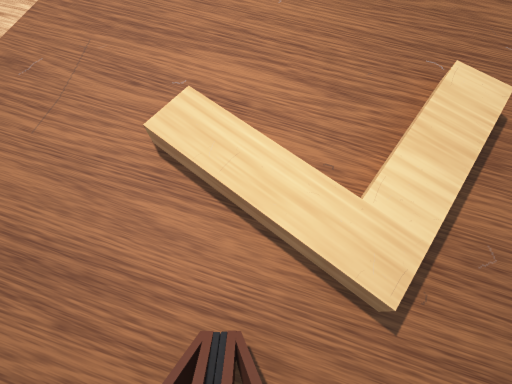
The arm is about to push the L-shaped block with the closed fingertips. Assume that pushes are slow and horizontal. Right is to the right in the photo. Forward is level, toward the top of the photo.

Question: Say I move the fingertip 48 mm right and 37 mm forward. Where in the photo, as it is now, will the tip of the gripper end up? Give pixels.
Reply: [347, 231]

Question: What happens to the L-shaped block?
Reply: It slides, and turns counterclockwise by about 10° (seen from above).

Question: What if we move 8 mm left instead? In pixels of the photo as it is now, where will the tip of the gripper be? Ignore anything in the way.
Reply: [197, 339]

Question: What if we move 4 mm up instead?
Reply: [219, 340]
